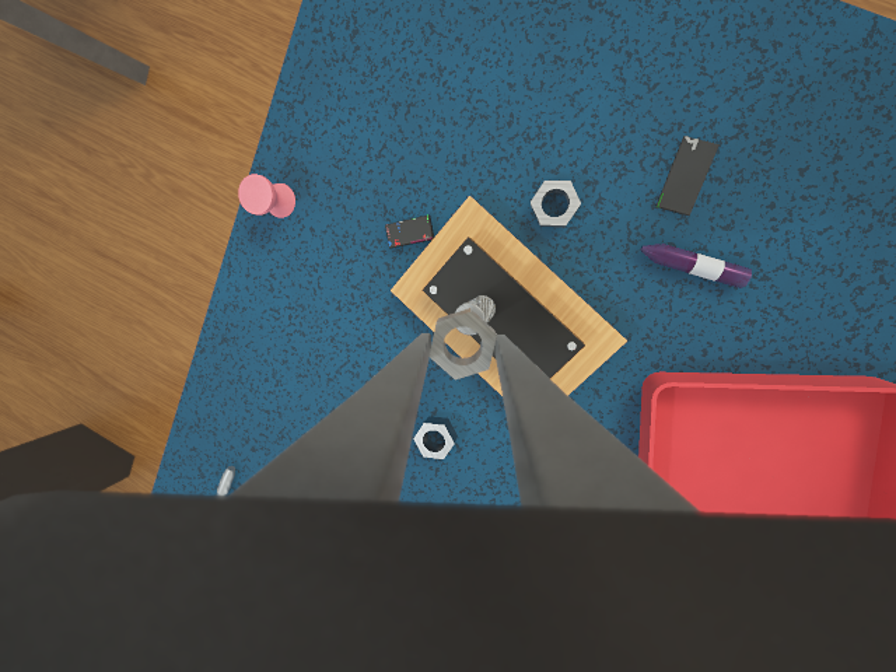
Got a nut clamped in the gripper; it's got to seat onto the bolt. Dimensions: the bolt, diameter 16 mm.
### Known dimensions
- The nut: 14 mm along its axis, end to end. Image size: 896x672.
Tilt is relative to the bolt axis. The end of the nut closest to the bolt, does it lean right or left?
It leans left.
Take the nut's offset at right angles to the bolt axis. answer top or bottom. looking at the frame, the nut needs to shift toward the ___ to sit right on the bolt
top
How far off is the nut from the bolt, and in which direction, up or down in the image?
7.0 mm down
